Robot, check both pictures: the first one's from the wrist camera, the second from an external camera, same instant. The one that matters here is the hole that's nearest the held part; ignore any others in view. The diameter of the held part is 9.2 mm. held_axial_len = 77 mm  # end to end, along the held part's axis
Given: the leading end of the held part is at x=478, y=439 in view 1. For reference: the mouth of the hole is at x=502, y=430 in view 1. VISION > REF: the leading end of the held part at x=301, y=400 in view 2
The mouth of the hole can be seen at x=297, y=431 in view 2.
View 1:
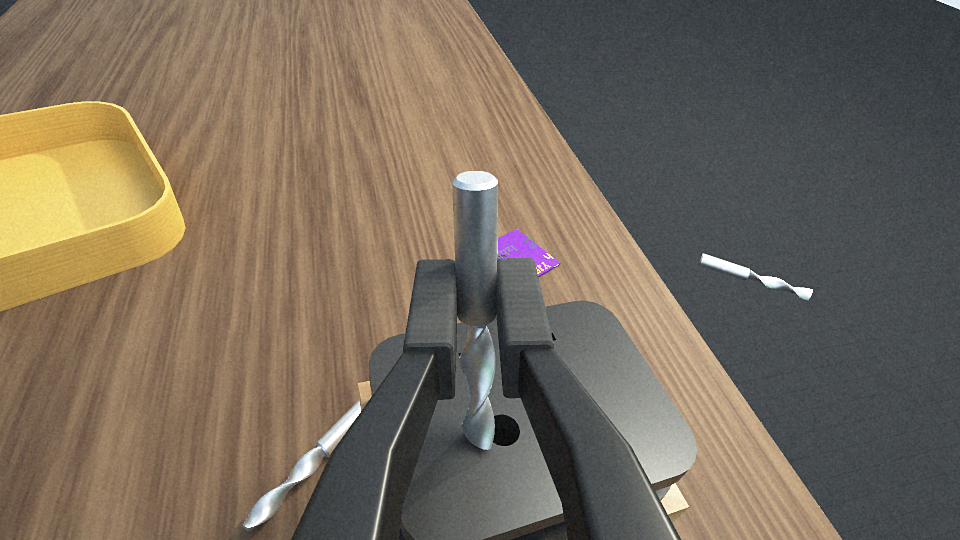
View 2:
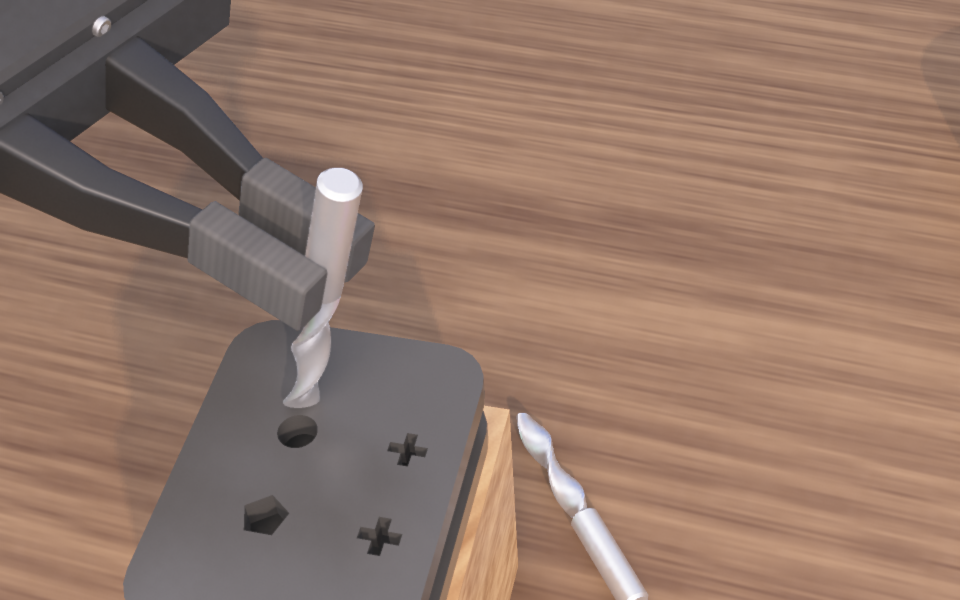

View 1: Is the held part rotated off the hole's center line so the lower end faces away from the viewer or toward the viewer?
Toward
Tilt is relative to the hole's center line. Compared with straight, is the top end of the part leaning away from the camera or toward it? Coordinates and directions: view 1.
Away
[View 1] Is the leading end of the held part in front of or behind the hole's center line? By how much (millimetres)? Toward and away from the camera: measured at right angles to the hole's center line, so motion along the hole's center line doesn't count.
In front, 5.6 mm
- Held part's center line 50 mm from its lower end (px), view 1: x=476, y=289
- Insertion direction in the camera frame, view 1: [-0.11, 0.71, 0.70]
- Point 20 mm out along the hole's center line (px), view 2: x=284, y=380
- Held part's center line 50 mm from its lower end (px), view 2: x=325, y=267
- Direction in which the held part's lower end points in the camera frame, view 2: [-0.20, 0.63, 0.75]
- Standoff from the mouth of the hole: 1.2 mm
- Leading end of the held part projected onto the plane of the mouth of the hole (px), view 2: x=302, y=403
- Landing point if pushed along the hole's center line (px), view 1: x=477, y=441
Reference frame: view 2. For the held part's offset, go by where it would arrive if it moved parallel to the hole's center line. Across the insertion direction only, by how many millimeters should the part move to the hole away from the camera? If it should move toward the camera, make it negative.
-7.9 mm
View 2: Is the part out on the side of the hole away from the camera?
Yes
